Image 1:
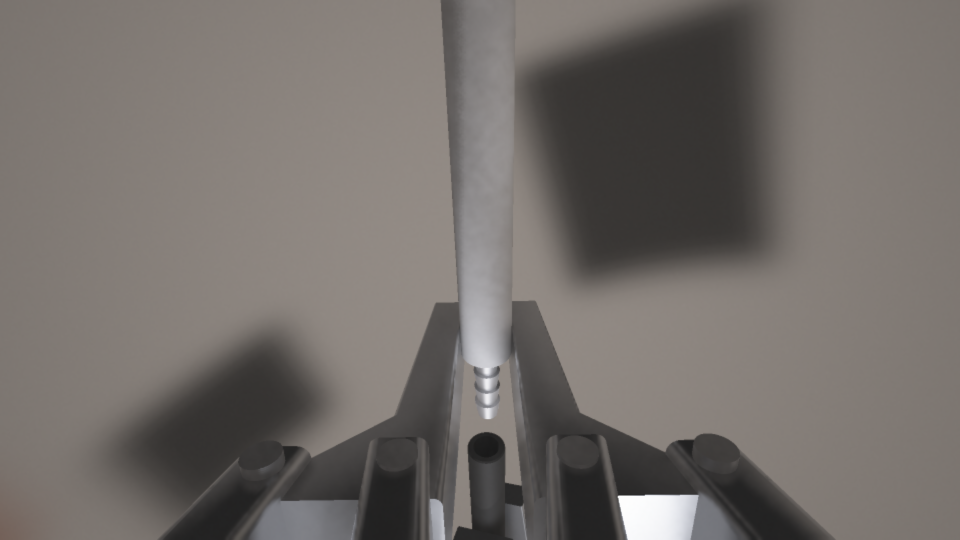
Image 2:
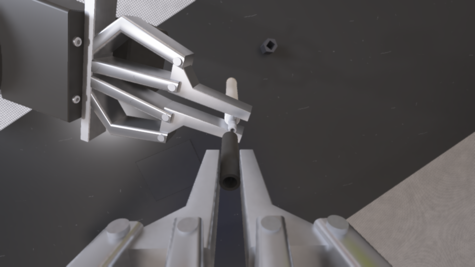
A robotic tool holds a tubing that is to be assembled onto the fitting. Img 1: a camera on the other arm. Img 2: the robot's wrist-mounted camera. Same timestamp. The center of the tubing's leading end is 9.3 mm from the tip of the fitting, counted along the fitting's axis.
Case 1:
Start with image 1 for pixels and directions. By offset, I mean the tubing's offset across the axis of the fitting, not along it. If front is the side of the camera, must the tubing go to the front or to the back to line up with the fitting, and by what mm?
To the back, 1 mm.

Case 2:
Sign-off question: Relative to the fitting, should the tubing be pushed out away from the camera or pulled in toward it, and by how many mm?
Out away from the camera, 1 mm

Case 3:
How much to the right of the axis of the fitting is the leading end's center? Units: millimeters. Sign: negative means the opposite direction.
0

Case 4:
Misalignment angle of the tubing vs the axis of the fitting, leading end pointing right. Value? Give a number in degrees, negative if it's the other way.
0

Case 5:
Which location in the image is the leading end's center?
(486, 446)

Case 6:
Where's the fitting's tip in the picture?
(487, 411)

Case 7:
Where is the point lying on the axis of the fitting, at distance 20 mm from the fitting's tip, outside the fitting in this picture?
(489, 472)

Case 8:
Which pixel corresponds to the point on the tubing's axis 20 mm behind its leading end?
(487, 501)

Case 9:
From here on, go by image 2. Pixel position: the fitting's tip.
(232, 130)

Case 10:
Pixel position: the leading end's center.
(229, 138)

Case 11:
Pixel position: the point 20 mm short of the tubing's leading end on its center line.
(229, 158)

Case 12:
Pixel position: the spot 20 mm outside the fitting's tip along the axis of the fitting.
(233, 148)

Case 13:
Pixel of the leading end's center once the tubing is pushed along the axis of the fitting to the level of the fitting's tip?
(229, 130)

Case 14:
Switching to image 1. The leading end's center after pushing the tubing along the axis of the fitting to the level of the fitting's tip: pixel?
(485, 416)

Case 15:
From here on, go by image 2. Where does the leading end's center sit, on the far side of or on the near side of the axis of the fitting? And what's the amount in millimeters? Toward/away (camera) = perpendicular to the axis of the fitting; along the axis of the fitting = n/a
0 mm
